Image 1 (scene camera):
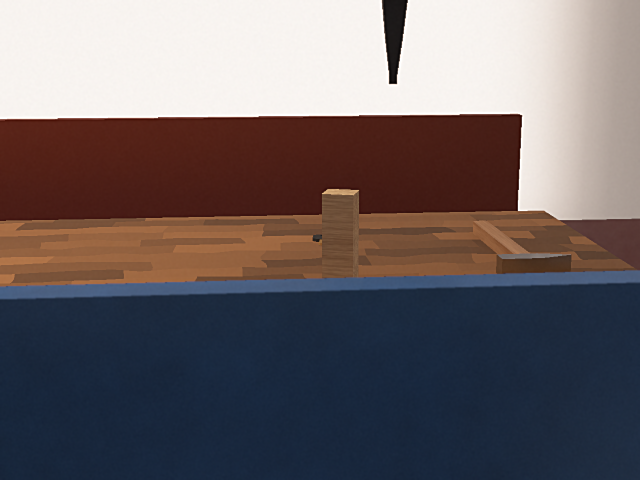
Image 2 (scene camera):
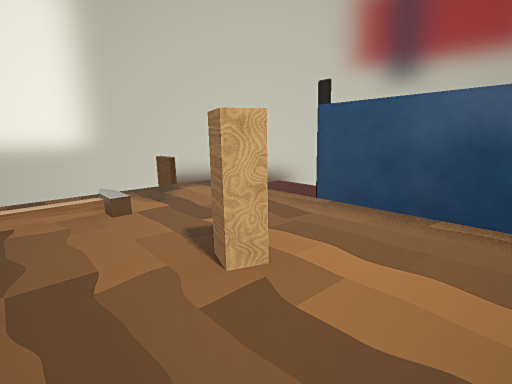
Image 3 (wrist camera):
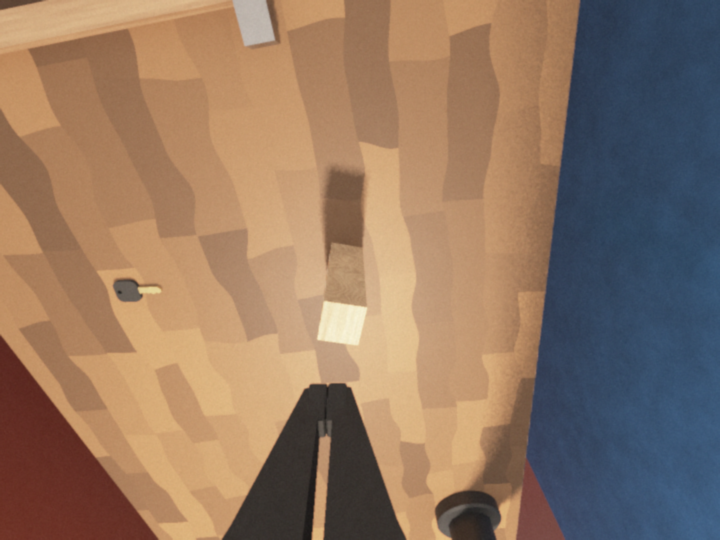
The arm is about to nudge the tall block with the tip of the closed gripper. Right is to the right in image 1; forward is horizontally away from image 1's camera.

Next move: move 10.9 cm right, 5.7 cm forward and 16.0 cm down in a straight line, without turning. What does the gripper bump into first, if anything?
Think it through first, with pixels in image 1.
Path of the gripper's tip: (392, 84) to (490, 233)
Height above the table: 20.1 cm to 4.2 cm
Nothing is in the way.
Answer: Nothing
